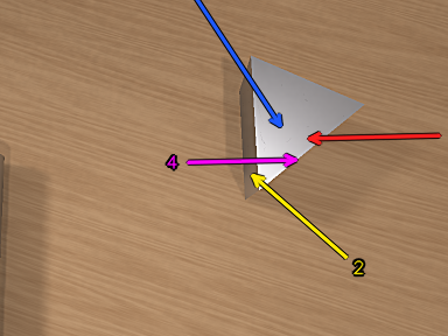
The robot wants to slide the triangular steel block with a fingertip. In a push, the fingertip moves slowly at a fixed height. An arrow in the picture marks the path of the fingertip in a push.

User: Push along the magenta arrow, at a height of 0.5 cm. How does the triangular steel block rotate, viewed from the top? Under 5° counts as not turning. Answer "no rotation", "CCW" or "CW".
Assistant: CCW

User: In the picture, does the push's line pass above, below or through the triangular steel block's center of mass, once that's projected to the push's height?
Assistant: Below it

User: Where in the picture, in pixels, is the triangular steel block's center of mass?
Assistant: (280, 128)
